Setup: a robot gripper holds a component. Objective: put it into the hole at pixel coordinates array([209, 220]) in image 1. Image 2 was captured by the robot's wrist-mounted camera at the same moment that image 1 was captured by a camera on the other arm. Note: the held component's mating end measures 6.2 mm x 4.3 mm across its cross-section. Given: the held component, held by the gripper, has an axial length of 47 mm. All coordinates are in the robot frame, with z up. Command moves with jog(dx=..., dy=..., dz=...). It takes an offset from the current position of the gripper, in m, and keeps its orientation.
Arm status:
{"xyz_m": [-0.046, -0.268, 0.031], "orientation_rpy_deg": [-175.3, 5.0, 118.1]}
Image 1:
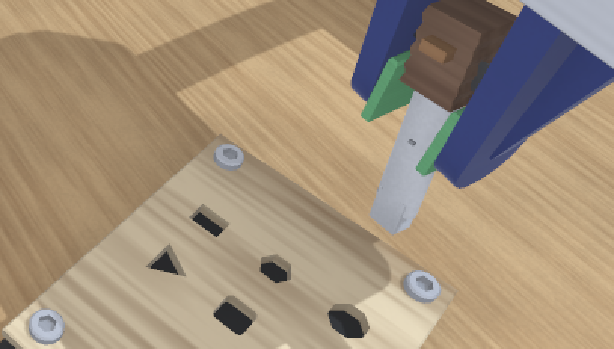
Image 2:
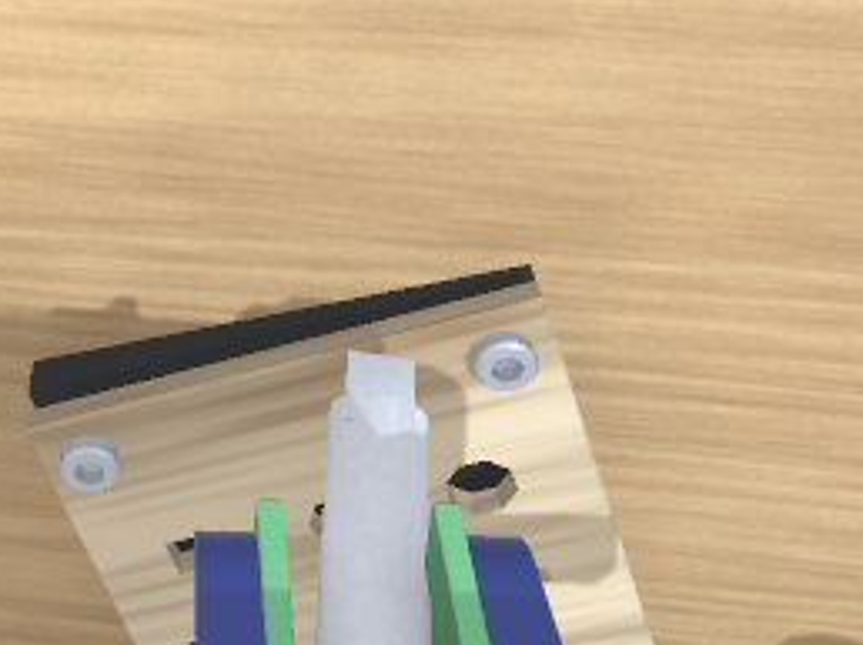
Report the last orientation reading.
[-175.3, 5.0, 118.1]
